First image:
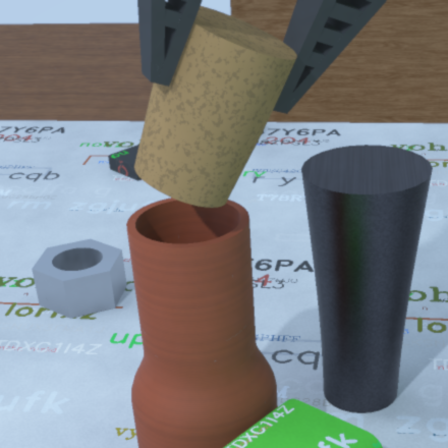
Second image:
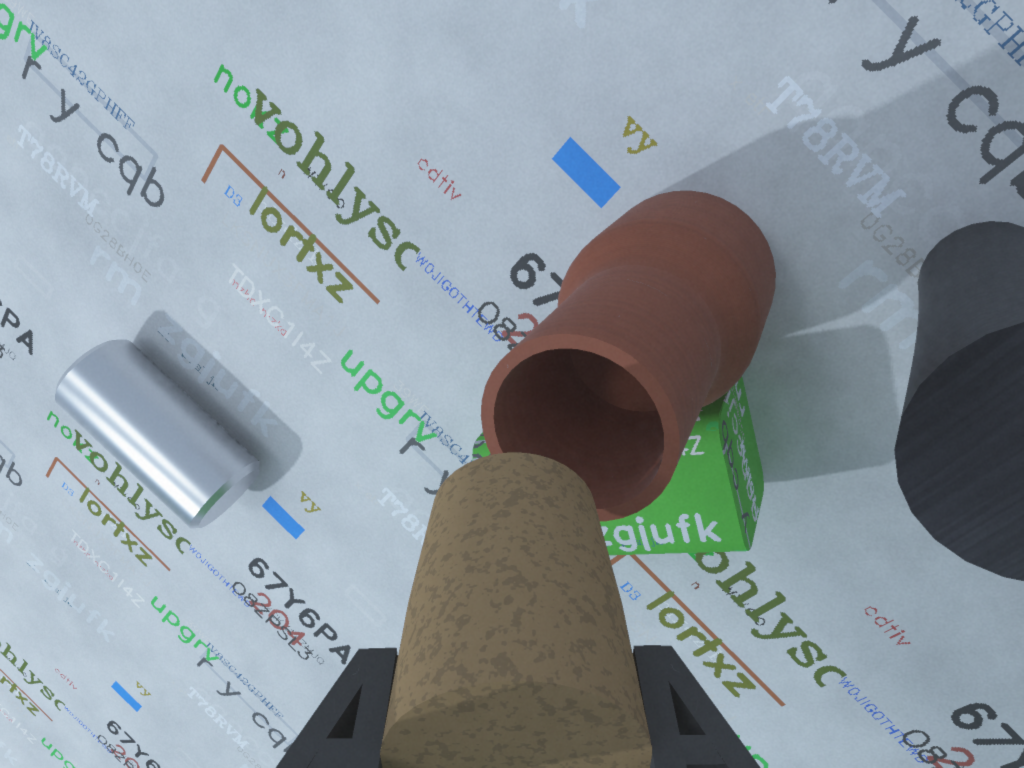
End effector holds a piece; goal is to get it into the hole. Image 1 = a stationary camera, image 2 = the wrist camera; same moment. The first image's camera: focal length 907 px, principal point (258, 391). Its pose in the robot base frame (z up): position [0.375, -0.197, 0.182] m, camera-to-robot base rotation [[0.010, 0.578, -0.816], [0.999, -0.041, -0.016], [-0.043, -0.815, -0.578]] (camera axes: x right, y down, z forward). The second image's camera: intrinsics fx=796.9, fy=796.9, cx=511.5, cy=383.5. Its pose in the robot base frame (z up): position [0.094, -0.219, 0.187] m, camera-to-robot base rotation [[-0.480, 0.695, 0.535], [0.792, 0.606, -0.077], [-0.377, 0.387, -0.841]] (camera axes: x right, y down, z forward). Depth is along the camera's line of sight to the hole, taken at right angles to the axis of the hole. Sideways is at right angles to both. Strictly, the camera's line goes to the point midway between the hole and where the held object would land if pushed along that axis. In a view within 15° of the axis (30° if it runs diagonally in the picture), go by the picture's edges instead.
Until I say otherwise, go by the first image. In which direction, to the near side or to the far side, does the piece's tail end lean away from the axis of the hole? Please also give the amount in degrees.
far side, 1°

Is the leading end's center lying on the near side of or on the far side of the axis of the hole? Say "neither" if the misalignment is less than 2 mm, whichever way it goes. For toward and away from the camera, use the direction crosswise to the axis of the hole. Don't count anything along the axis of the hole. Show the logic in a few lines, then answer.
The first image: leading end at (181, 182), hole at (188, 220)
The second image: leading end at (513, 515), hole at (575, 431)
Let g be the gap along the axis, d the offset away from the first image's camera, and s the offset to the right in the first image
s ≈ -0.7 mm
In the first image it looks 8.9 mm out along the axis: 0.91 g + 0.41 d = 8.9
In the second image it looks 14.9 mm out along the axis: 0.54 g - 0.84 d - 0.04 s = 14.9
Solving: g = 13.8 mm, d = -8.9 mm
So: near side

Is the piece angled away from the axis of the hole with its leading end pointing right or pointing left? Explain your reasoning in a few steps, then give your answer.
Leading end at (181, 182)
30 mm back along its center line: (225, 62)
If it were straight, that would be at (169, 54)
The difference has a component of 55.8 px right
At about 4.5 px/mm, that's 55.8 / 4.5 = 12.4 mm
Its tail end leans asin(12.4 / 30) = 24° that way, so its leading end points left
So: left

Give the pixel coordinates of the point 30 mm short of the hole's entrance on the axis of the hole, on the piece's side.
(177, 103)

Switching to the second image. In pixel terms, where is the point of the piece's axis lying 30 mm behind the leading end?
(515, 702)

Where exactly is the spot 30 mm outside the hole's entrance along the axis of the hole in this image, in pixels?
(498, 540)

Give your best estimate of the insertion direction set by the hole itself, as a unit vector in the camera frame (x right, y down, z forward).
[0.38, -0.39, 0.84]

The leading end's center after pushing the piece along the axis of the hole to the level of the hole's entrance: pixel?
(546, 469)

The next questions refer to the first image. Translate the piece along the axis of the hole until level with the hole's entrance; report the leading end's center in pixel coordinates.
(186, 235)
